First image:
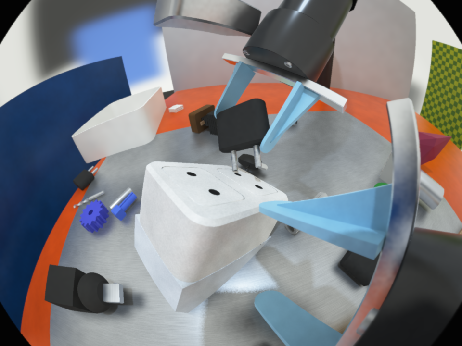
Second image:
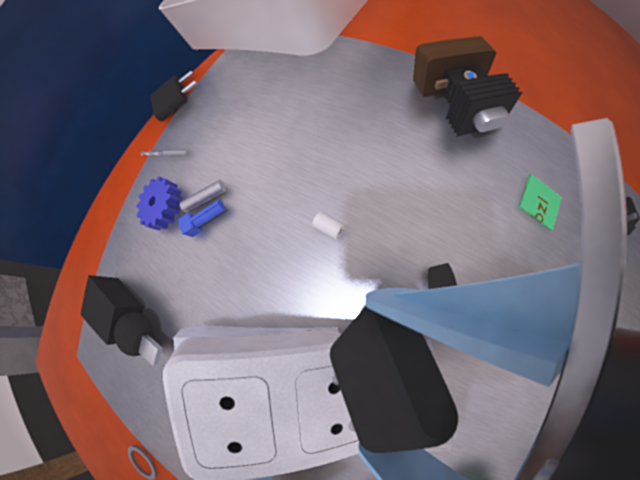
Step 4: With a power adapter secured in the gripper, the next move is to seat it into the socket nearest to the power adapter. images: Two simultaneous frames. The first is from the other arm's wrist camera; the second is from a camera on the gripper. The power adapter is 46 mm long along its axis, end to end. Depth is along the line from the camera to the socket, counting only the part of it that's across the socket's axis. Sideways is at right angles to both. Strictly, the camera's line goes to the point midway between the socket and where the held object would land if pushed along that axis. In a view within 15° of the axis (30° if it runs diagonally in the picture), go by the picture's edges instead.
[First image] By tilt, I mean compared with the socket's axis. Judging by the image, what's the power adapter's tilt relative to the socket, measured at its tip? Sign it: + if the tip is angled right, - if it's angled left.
27°
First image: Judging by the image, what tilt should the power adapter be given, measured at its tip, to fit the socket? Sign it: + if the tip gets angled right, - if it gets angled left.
-27°
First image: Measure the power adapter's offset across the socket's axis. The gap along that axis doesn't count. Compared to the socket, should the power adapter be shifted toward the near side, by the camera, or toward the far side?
Toward the near side, 3.6 mm.
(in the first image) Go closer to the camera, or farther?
Closer.
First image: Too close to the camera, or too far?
Too far.
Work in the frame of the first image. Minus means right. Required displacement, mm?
-3.6 mm
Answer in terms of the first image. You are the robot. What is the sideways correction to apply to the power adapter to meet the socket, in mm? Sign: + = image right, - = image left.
+3.6 mm
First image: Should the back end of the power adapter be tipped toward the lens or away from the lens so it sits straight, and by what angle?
Toward the lens, 17°
